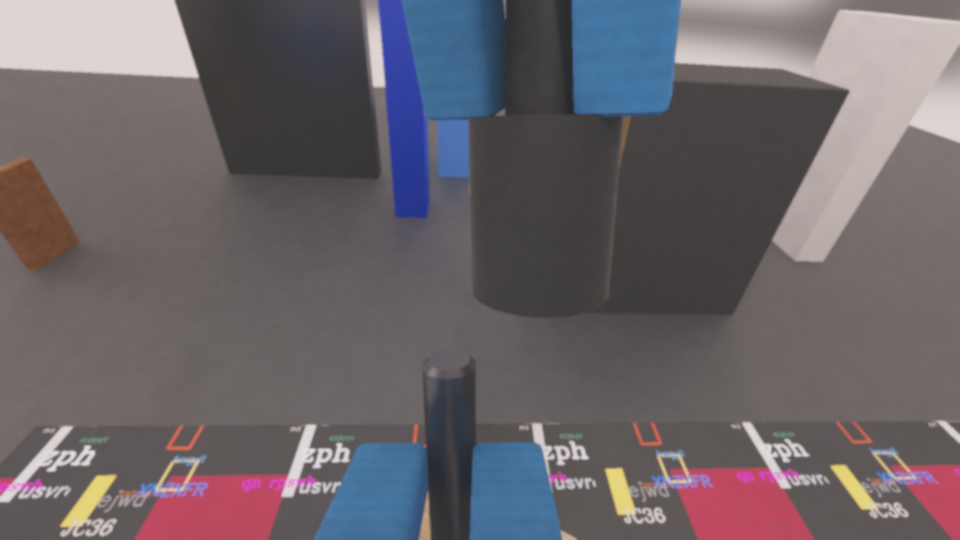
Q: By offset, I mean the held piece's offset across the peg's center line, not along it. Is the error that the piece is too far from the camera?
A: Yes

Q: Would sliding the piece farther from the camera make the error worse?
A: Yes

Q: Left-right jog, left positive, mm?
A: 12.3 mm

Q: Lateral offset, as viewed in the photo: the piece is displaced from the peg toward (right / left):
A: Right

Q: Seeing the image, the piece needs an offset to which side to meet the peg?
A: The left
